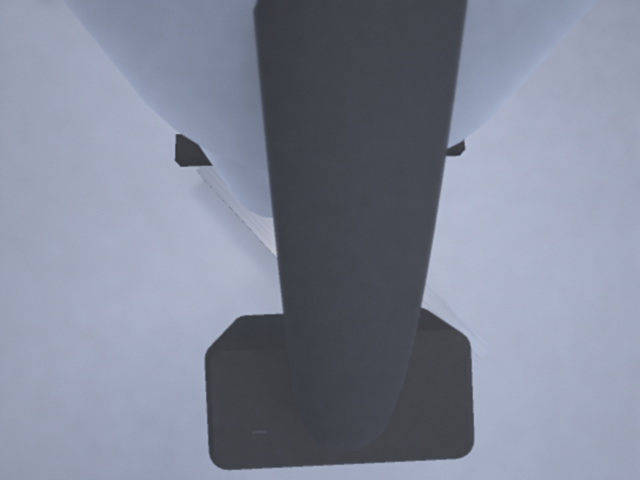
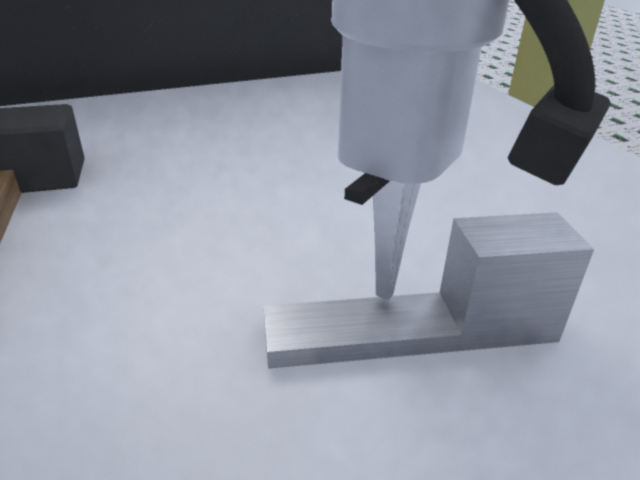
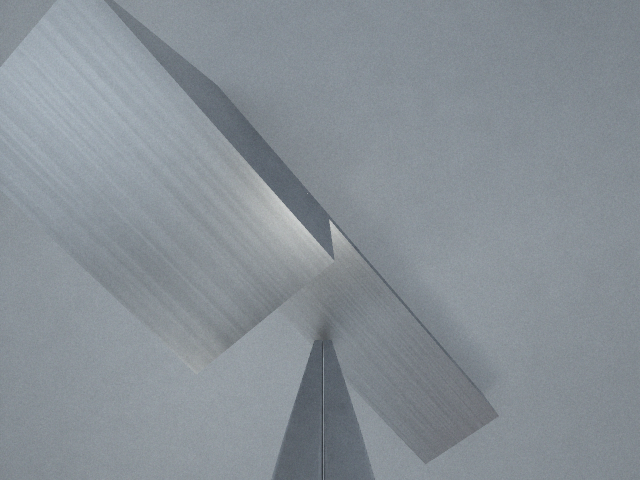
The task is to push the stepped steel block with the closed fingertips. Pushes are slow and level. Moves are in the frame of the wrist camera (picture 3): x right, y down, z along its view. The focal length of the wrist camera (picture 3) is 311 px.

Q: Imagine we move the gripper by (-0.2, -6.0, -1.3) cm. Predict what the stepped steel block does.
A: It slides, and turns counterclockwise by about 10° (seen from above).

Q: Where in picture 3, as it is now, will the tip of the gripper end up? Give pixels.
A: (318, 177)

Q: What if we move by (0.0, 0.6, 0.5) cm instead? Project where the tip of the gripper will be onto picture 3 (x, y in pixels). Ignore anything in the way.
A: (322, 359)

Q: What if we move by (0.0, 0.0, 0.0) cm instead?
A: (322, 348)
